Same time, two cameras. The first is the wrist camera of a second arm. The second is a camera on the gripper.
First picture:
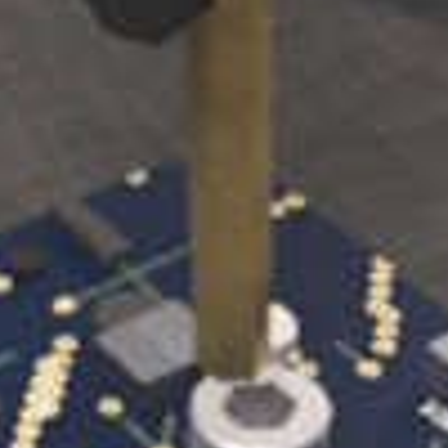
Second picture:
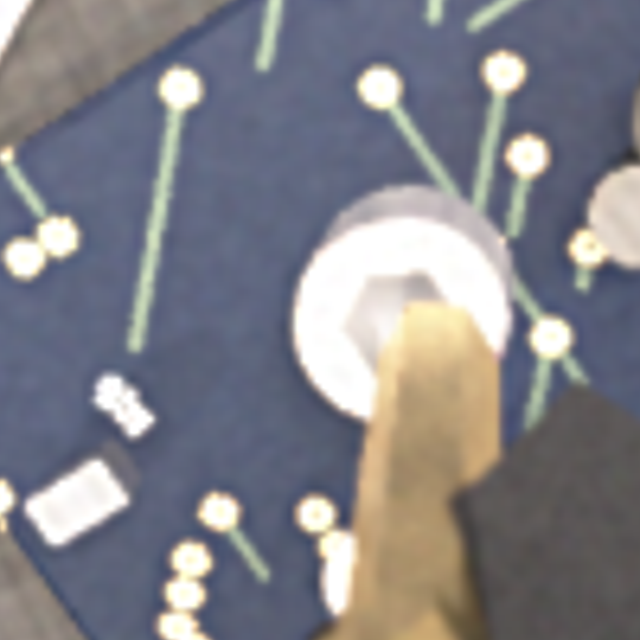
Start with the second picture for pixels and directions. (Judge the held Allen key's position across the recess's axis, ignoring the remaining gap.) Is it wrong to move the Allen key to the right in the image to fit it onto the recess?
Yes
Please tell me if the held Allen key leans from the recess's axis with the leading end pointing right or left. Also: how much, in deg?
left, 3 degrees
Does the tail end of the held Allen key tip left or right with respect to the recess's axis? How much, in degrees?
right, 3 degrees
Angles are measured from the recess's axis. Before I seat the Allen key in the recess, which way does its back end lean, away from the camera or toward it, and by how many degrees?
Toward the camera, by 3 degrees.
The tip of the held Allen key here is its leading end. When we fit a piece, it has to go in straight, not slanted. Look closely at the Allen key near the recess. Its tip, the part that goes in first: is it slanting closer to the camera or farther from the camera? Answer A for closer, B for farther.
B
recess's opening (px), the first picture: (259, 406)
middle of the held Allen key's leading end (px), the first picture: (233, 362)
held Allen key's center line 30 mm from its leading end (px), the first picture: (227, 79)
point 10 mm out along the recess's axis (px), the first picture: (265, 319)
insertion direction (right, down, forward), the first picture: [0.04, 0.70, 0.71]
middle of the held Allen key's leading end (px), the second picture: (437, 352)
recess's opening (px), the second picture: (400, 324)
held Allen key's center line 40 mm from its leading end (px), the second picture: (423, 586)
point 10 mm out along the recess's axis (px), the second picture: (385, 372)
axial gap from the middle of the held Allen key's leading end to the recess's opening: 4.9 mm
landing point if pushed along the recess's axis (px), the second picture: (443, 329)
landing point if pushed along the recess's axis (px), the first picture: (231, 404)
